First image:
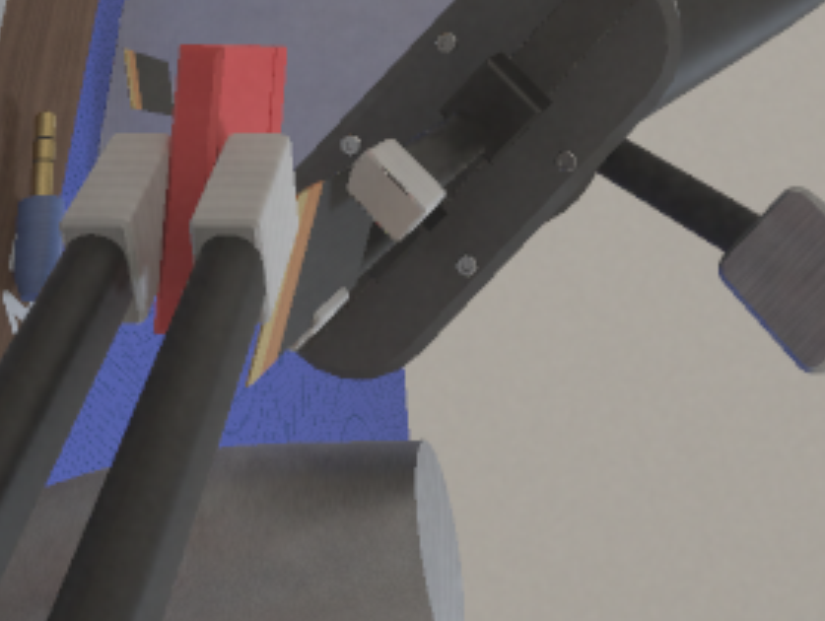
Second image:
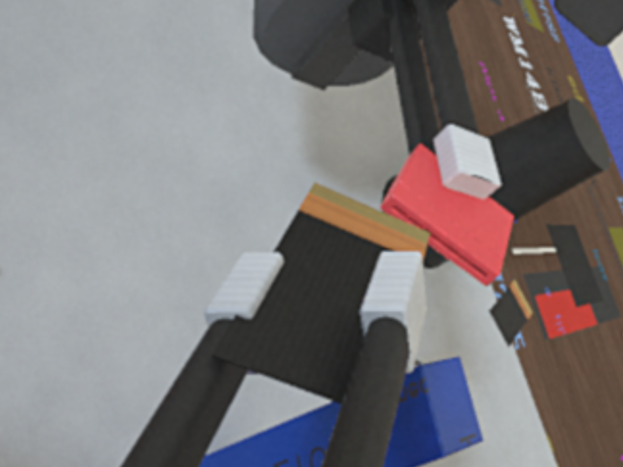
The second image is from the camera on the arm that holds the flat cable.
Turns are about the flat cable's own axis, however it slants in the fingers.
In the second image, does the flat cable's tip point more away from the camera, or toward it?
away

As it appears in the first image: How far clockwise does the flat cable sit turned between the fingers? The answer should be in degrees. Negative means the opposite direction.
-29
